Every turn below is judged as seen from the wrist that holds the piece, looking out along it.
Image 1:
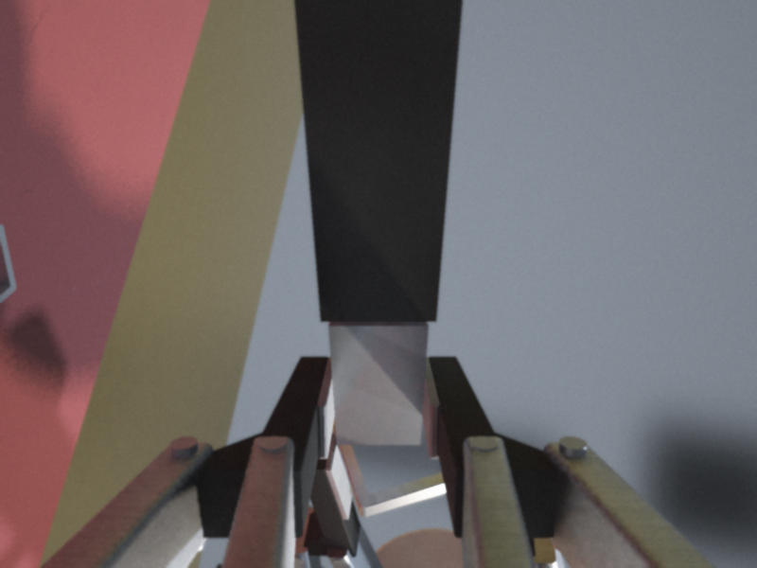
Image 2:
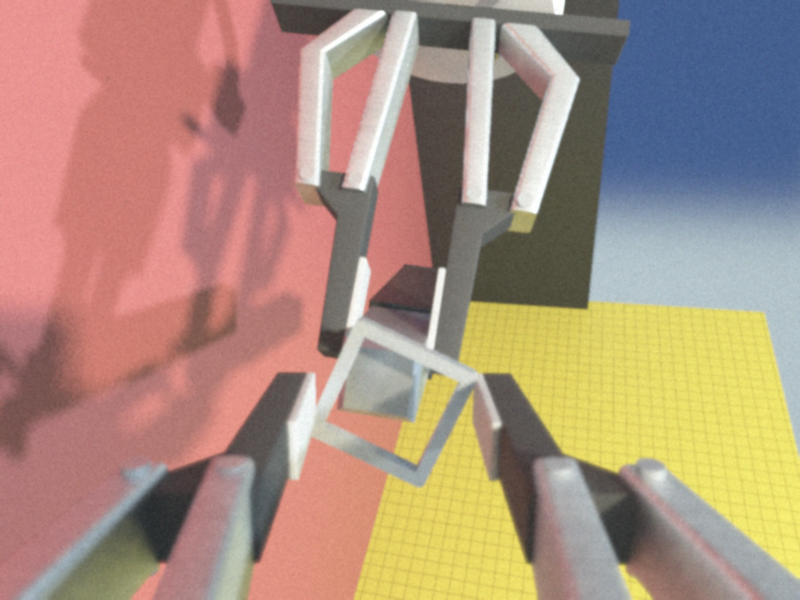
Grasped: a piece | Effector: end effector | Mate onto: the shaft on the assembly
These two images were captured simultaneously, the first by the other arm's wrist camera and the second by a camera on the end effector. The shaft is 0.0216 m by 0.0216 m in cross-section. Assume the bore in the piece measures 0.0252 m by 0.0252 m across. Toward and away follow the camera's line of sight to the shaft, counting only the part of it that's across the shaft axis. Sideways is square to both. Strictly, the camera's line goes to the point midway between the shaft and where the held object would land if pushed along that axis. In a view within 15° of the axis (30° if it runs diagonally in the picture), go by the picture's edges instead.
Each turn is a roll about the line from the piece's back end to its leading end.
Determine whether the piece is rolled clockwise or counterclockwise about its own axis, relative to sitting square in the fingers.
clockwise
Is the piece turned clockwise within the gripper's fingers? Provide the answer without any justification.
yes
